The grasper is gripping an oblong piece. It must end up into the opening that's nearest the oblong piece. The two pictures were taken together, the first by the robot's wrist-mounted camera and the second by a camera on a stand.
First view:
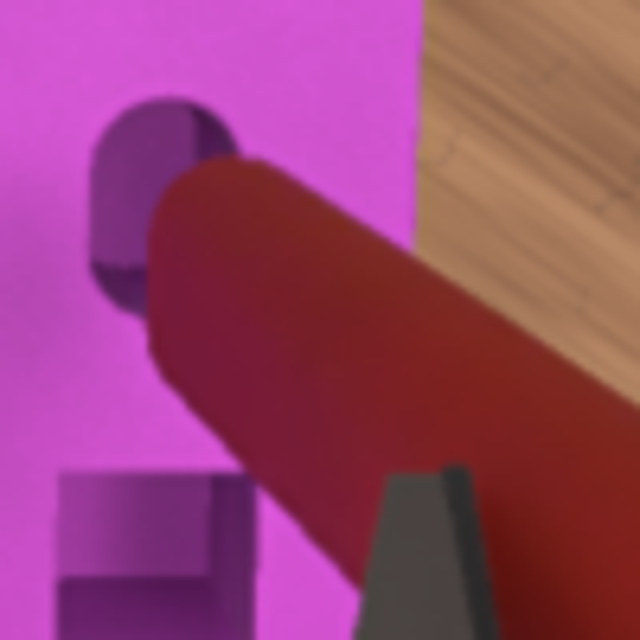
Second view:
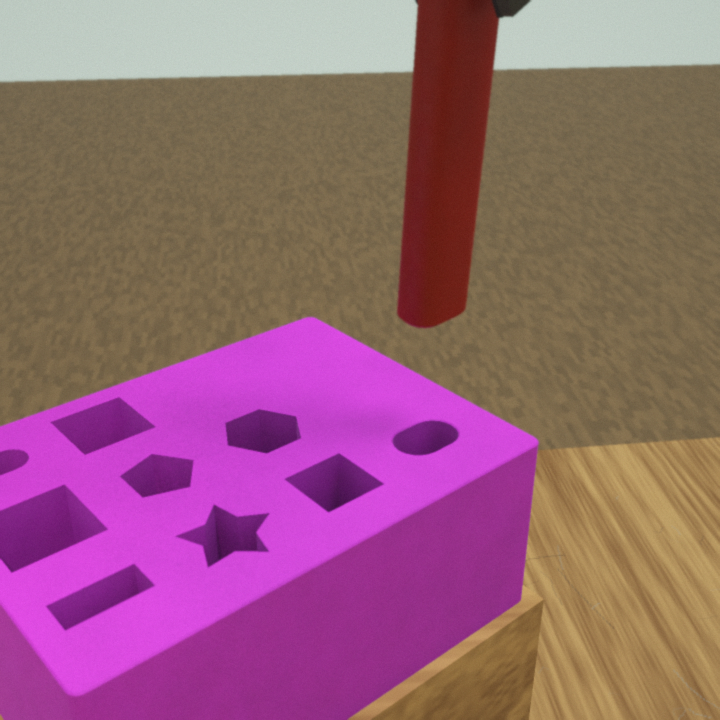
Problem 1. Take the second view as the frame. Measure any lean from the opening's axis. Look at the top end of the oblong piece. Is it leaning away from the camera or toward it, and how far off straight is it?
Toward the camera, 6.2 degrees

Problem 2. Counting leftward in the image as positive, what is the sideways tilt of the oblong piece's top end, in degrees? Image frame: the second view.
-2.4°

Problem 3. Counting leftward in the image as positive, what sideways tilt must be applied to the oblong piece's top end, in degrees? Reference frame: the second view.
2.4°

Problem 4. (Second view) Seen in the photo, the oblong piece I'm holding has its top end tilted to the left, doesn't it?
No
